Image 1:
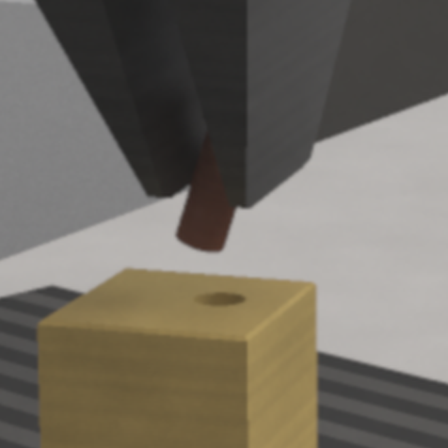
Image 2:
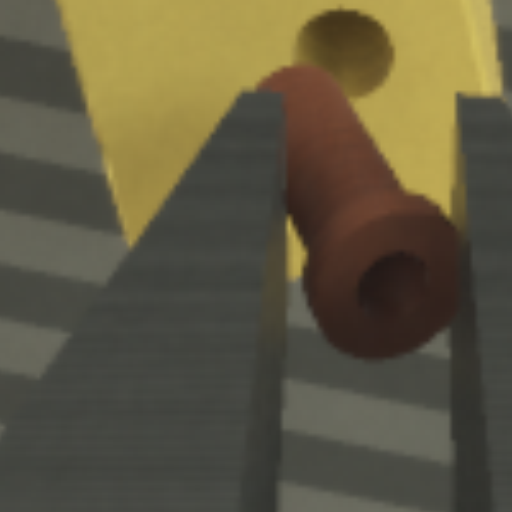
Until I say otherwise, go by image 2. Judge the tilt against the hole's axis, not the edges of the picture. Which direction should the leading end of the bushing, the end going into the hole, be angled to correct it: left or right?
right
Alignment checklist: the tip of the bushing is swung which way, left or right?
left
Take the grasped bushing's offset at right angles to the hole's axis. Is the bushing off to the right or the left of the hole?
It's off to the left.
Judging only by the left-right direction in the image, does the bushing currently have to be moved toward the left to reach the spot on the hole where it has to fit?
No
